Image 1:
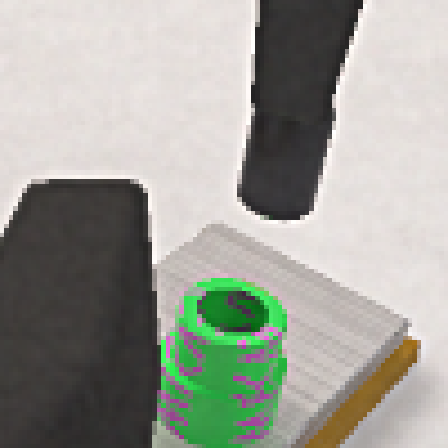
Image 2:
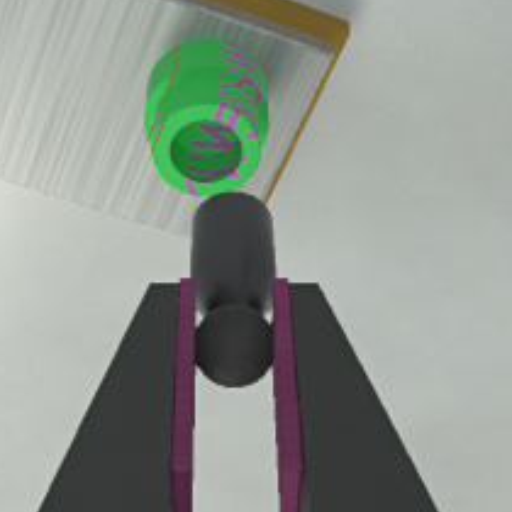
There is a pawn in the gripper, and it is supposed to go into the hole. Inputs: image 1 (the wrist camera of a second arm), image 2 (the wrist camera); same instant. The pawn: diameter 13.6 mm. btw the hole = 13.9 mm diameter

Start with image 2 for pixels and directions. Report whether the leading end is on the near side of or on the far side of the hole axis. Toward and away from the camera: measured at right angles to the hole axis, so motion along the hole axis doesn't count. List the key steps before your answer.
Image 2: leading end at (232, 224), hole at (206, 151)
Image 1: leading end at (275, 199), hole at (233, 310)
Let g be the gap along the axis, d the offset away from image 2's camera, and s the offset to the right in image 2
s ≈ 4.7 mm
In image 2 it looks 11.9 mm out along the axis: 0.5 g + 0.86 d - 0.02 s = 11.9
In image 1 it looks 20.3 mm out along the axis: 0.79 g + 0.05 d - 0.61 s = 20.3
Solving: g = 29.5 mm, d = -3.2 mm
Answer: Near side
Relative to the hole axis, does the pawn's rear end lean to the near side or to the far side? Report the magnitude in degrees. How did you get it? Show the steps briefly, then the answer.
Leading end at (232, 224)
30 mm back along its center line: (234, 339)
If it were straight, that would be at (234, 339)
The difference has a component of 0.0 px to the near side
At about 5.31 px/mm, that's 0.0 / 5.31 = 0.0 mm
Its rear end leans asin(0.0 / 30) = 0° that way
Answer: 0°
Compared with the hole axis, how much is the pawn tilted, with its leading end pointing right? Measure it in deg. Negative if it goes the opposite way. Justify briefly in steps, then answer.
Leading end at (232, 224)
30 mm back along its center line: (234, 339)
If it were straight, that would be at (234, 339)
The difference has a component of 0.0 px left
At about 6.88 px/mm, that's 0.0 / 6.88 = 0.0 mm
Its rear end leans asin(0.0 / 30) = 0° that way
Answer: 0
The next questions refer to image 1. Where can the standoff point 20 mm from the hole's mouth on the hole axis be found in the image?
(251, 225)
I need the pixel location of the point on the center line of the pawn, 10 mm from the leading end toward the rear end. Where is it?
(286, 150)
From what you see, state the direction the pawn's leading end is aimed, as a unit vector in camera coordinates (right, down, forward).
[-0.18, 0.77, 0.61]
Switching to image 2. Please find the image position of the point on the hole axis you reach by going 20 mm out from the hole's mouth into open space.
(204, 209)
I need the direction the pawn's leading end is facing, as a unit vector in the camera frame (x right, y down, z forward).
[0.00, -0.62, 0.78]
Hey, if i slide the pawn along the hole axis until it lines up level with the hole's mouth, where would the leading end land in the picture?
(231, 136)
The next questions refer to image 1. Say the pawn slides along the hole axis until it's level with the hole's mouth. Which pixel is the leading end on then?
(246, 330)
